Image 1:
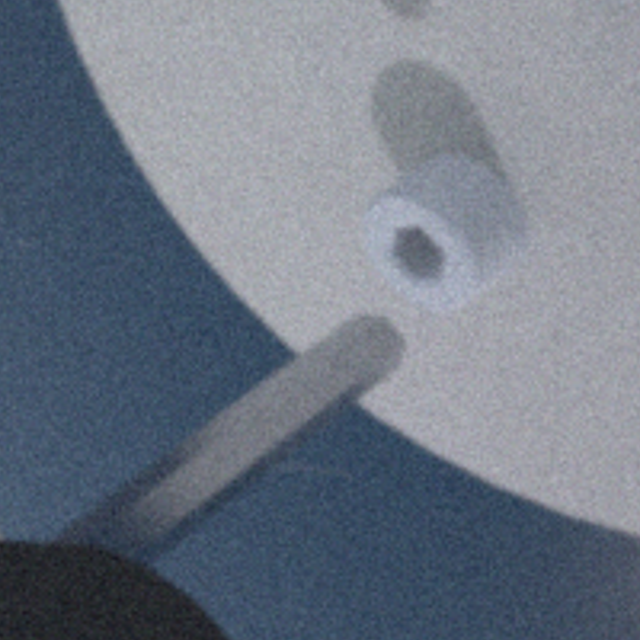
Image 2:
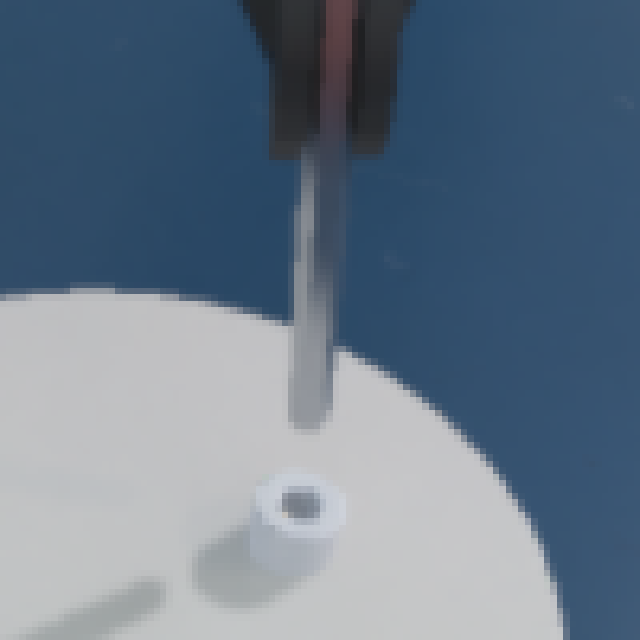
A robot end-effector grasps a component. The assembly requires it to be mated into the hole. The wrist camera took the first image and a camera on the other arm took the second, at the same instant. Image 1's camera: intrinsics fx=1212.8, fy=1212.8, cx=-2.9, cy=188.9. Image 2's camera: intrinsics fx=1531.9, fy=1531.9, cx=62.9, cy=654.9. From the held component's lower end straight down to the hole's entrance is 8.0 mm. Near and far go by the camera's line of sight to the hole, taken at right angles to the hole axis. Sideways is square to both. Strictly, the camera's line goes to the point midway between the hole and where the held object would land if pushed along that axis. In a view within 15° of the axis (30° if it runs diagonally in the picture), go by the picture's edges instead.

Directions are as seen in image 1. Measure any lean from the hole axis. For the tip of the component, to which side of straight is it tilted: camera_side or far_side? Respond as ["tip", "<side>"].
["tip", "far_side"]
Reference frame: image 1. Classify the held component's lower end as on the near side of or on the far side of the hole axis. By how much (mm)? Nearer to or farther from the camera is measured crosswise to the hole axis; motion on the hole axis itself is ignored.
near side, 2 mm
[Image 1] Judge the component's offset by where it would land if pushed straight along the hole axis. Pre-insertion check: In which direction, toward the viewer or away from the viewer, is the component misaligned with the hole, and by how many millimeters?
Toward the viewer, 2 mm
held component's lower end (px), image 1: [381, 337]
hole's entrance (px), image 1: [413, 254]
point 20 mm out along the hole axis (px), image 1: [205, 402]
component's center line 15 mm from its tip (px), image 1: [229, 454]
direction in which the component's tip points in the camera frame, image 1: [0.76, -0.39, 0.52]
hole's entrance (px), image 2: [300, 502]
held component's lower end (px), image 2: [308, 420]
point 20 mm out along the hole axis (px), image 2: [335, 355]
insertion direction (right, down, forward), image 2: [-0.04, 0.59, 0.80]
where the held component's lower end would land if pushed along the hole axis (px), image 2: [295, 475]
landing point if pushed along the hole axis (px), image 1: [459, 279]
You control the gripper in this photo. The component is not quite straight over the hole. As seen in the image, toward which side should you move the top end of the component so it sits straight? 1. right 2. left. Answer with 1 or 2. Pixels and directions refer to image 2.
1
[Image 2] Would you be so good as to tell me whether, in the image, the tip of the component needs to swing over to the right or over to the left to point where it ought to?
It needs to swing 7° over to the left.
